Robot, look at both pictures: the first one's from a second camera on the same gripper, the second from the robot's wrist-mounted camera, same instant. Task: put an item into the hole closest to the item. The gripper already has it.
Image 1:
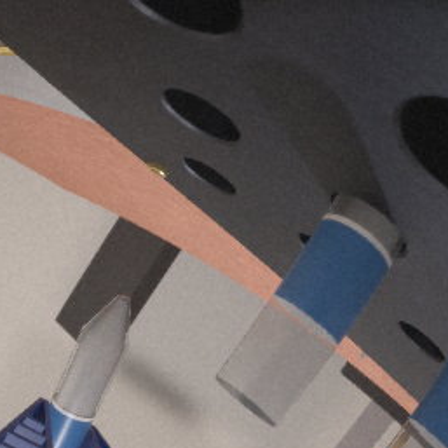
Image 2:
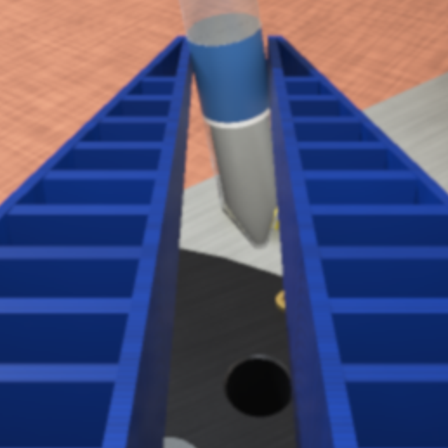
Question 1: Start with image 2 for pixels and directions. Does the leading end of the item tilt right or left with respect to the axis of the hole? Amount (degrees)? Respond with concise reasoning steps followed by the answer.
Leading end at (260, 243)
50 mm back along its center line: (221, 19)
If it were straight, that would be at (264, 16)
The difference has a component of 42.9 px left
At about 5.9 px/mm, that's 42.9 / 5.9 = 7.3 mm
Its tail end leans asin(7.3 / 50) = 8° that way, so its leading end points right
Answer: 8 deg right
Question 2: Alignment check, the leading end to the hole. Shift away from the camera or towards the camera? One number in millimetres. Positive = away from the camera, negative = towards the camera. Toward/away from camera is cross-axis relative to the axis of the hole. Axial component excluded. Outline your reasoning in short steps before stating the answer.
Image 2: leading end at (260, 243), hole at (258, 384)
Image 1: leading end at (125, 296), hole at (209, 176)
Let g be the gap along the axis, d the offset away from image 2's camera, and s the offset to the right in image 2
s ≈ -0.3 mm
In image 2 it looks 25.5 mm out along the axis: 0.6 g + 0.8 d = 25.5
In image 1 it looks 36.2 mm out along the axis: 0.96 g + 0.25 d - 0.07 s = 36.2
Solving: g = 36.5 mm, d = 4.5 mm
Answer: -4.5
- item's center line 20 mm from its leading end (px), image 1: (92, 366)
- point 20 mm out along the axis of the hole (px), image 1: (164, 243)
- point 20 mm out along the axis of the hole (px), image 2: (260, 319)
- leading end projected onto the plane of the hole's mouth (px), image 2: (257, 366)
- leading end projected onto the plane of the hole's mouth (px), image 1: (203, 178)
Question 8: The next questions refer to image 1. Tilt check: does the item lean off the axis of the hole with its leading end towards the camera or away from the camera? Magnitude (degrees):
2 deg towards
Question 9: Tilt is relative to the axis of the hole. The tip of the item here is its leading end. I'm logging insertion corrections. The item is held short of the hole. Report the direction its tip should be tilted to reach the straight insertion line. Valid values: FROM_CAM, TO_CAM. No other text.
FROM_CAM
